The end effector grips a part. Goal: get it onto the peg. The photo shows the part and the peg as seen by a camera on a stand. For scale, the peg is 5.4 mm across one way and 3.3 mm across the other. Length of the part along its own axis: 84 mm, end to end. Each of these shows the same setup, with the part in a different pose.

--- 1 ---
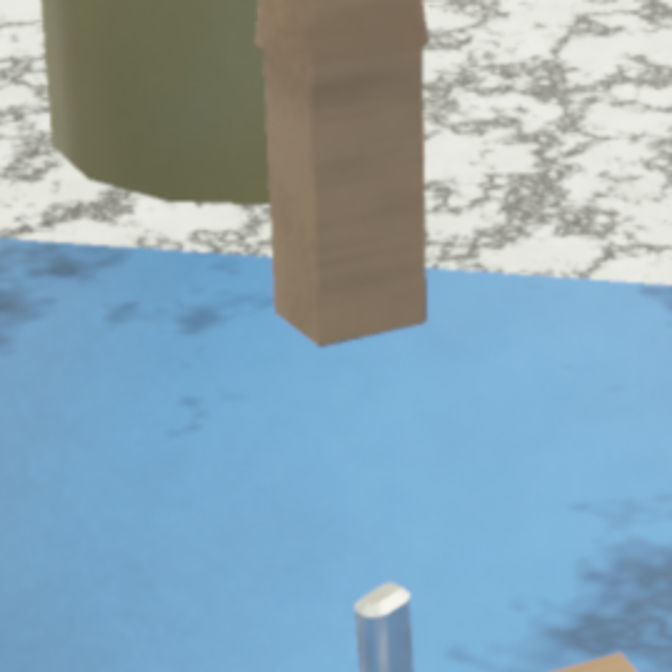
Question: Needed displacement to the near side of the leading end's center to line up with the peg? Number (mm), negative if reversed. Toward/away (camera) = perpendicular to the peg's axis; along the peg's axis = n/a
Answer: 1
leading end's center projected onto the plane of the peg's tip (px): [370, 588]

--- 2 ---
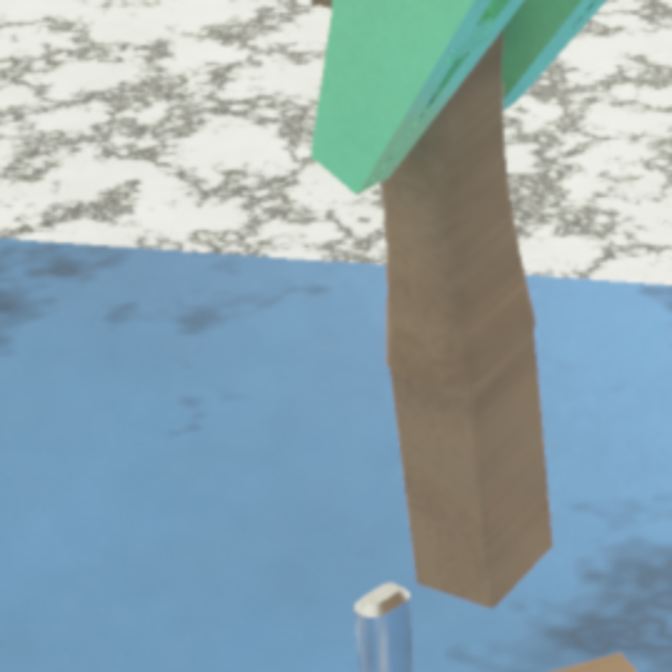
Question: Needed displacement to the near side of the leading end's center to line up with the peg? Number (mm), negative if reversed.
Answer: 1
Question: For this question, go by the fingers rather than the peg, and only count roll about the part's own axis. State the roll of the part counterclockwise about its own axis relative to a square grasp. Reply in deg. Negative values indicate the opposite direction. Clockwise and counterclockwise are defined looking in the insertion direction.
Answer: 0
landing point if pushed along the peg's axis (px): [486, 579]

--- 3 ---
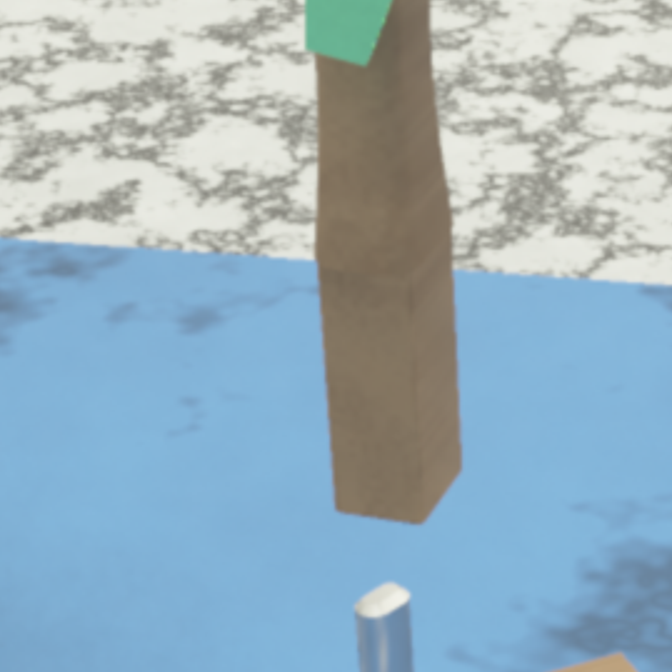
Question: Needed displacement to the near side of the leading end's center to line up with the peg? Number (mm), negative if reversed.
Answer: 2
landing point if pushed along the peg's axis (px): [405, 581]

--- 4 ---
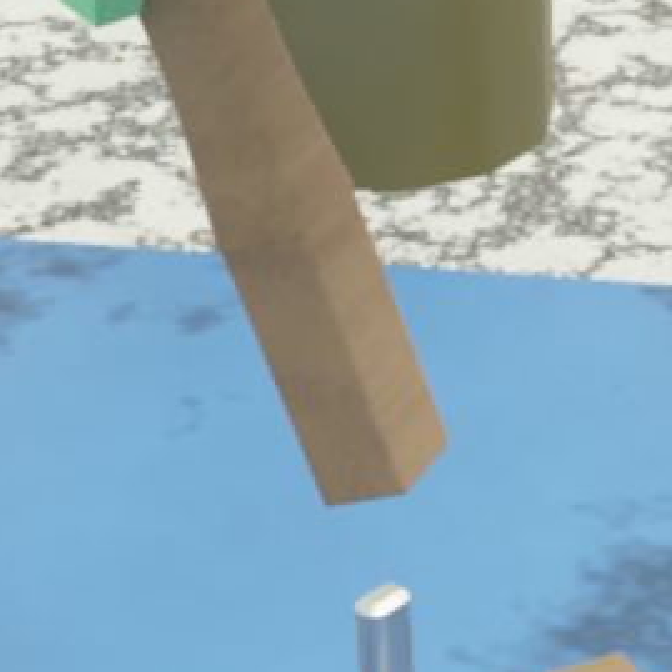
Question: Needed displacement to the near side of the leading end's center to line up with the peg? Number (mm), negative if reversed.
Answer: 0
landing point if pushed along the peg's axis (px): [396, 594]

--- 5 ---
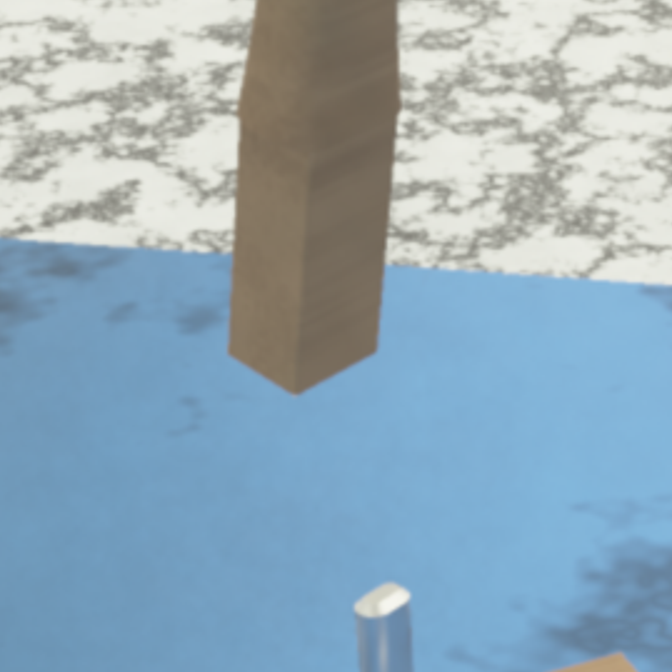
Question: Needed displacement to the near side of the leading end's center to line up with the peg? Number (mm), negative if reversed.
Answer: 5
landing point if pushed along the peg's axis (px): [320, 566]

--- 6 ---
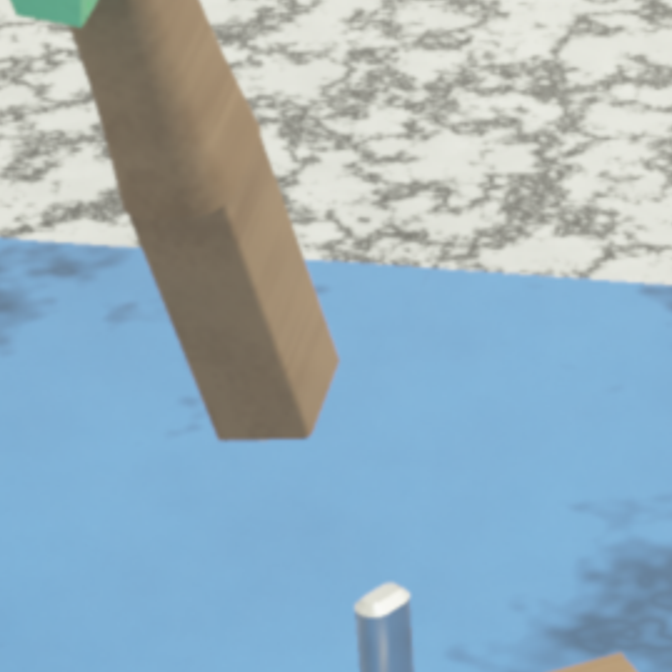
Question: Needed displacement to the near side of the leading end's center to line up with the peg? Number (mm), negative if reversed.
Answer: -2
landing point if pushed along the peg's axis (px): [298, 610]

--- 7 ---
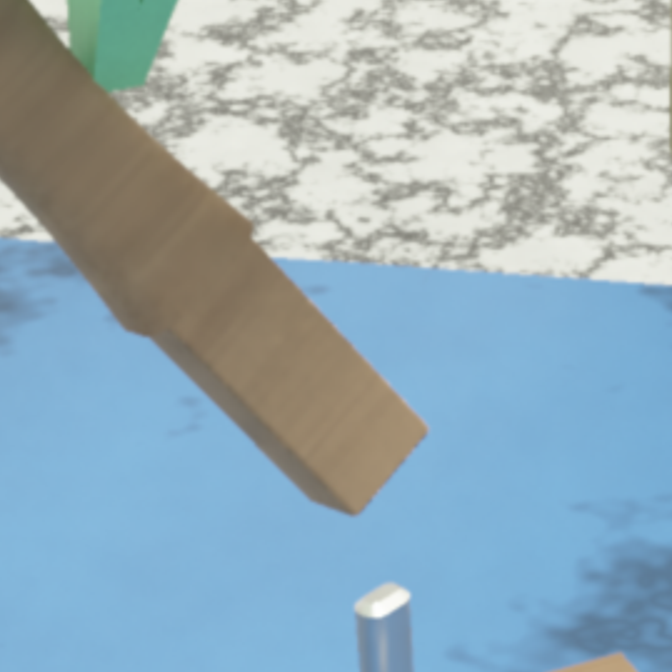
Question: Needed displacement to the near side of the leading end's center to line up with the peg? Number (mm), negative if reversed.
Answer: 2
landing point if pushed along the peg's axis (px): [380, 584]

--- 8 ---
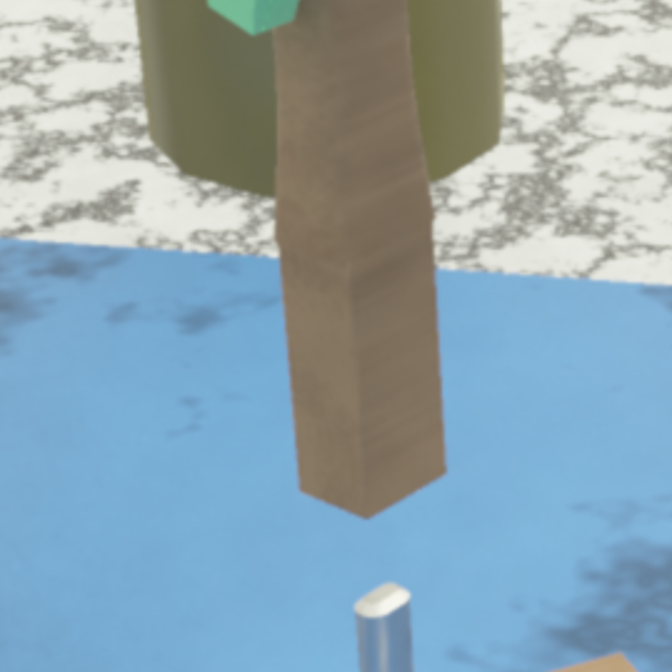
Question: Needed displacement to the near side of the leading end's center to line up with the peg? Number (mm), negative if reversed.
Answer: 0
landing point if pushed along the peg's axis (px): [381, 593]
